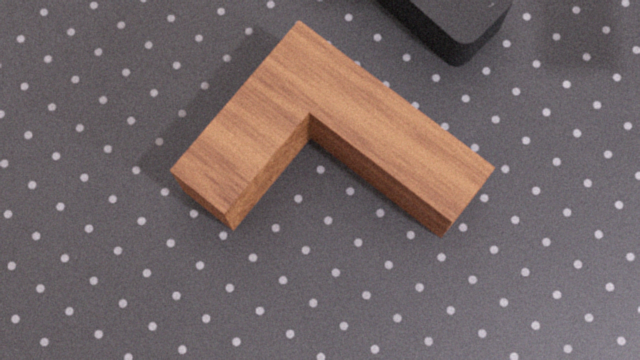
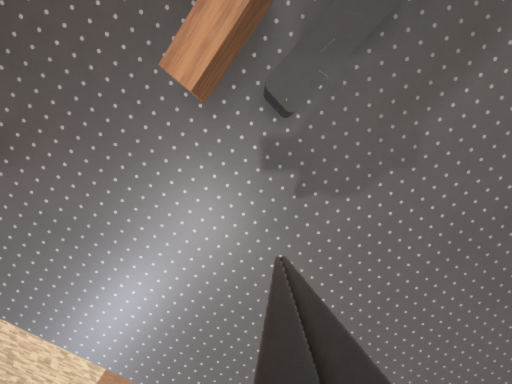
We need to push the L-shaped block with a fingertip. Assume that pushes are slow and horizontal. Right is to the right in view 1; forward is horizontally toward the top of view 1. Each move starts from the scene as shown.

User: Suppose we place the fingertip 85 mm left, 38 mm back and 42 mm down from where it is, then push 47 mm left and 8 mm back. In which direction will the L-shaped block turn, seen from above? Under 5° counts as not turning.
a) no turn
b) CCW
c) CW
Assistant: c

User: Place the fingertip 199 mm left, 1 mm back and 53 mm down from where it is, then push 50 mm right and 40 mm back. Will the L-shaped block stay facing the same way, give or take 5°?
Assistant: Yes

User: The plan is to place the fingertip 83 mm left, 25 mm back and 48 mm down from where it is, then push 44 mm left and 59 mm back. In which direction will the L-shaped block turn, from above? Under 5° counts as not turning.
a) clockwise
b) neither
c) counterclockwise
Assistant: a

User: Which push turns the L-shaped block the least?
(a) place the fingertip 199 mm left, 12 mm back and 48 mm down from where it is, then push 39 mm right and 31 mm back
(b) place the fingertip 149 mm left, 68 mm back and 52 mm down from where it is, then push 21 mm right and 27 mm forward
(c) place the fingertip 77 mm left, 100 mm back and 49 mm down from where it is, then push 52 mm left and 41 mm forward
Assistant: (c)

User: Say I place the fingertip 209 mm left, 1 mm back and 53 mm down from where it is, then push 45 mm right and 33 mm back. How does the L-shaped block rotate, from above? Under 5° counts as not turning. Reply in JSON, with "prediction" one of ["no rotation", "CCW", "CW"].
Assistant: {"prediction": "no rotation"}

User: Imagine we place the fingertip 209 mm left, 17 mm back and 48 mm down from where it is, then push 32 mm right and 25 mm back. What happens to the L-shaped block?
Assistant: It slides, and turns counterclockwise by about 15° (seen from above).

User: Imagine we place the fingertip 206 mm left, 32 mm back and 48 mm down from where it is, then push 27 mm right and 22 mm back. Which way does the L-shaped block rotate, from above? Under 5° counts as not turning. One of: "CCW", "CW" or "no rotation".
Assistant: CCW

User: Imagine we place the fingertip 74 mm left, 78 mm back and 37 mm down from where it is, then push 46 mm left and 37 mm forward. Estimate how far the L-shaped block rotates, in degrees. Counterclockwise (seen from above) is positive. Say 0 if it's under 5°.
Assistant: 11

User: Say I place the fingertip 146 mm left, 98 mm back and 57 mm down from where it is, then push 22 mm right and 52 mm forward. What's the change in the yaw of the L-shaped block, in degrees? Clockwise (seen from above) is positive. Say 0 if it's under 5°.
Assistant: -24
